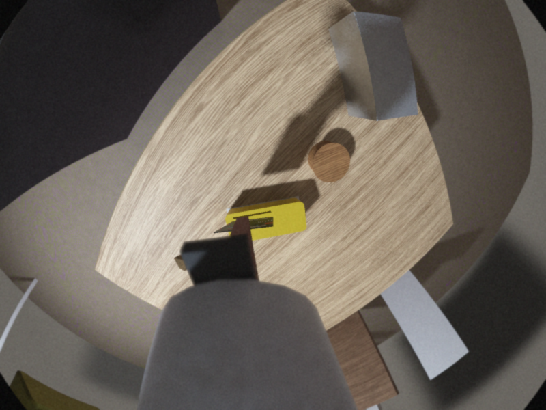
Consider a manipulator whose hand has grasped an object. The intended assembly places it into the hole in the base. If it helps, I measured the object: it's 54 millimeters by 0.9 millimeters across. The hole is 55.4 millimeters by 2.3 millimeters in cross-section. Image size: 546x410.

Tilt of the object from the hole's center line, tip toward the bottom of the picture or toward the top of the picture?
Down
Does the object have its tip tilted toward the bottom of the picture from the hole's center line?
Yes
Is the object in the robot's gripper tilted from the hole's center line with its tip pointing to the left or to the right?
Right
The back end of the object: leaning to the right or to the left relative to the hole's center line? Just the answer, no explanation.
Left
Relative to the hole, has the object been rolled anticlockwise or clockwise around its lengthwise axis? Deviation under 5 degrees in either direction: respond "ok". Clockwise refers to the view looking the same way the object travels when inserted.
ok
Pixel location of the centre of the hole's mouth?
(252, 214)
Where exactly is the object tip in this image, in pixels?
(252, 219)
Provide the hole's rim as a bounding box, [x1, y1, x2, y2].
[233, 210, 271, 218]
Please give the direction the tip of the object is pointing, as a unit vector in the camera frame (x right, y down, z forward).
[-0.01, -0.04, 1.00]
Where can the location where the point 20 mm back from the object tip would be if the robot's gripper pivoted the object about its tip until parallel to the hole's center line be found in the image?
(252, 223)
